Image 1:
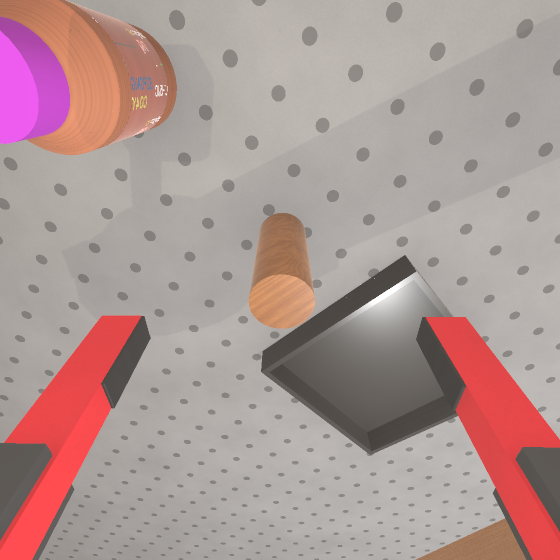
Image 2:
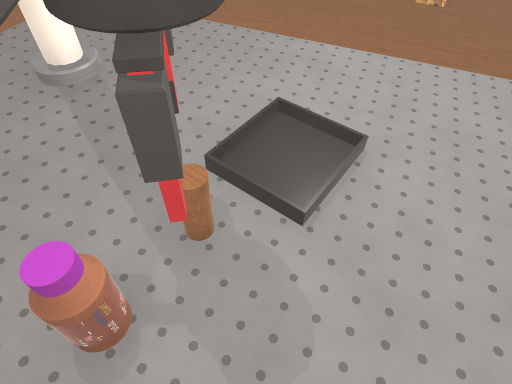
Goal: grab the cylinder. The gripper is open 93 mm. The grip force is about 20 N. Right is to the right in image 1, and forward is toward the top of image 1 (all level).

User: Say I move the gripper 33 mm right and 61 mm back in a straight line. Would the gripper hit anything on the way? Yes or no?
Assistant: No
